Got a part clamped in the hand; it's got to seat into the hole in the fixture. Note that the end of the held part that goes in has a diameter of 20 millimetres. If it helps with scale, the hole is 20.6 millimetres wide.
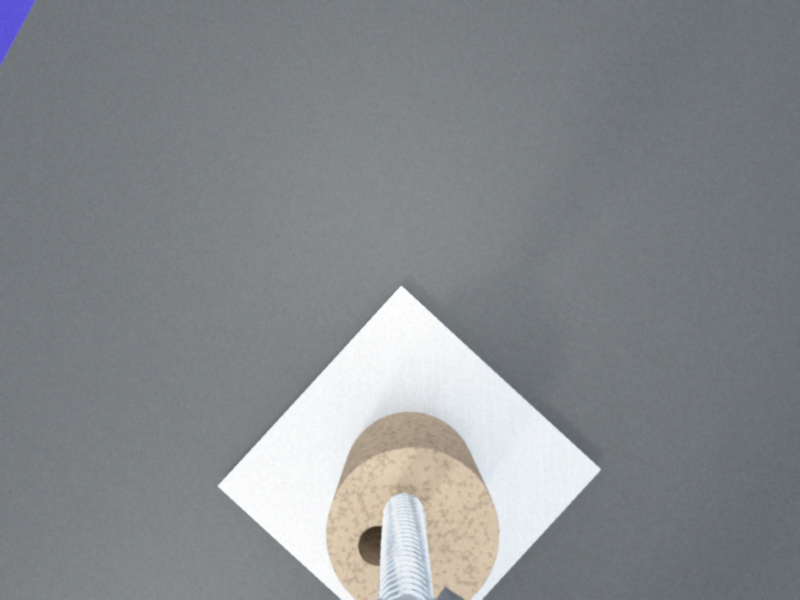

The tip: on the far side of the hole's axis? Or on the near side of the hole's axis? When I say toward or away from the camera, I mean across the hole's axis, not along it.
Near side
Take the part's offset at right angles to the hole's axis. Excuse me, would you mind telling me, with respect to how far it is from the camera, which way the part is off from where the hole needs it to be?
Too near the camera
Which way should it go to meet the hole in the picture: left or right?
Left
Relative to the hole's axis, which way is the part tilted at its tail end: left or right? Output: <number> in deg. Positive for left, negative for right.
0
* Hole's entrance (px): (378, 545)
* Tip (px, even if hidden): (404, 512)
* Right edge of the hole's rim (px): (398, 546)
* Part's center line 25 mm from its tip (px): (404, 538)
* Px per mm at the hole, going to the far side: 2.0
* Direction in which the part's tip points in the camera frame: [0.00, 0.00, 1.00]
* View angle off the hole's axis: 28 deg
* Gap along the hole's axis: 7.5 mm
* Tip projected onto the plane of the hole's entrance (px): (403, 505)
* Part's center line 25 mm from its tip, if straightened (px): (404, 538)
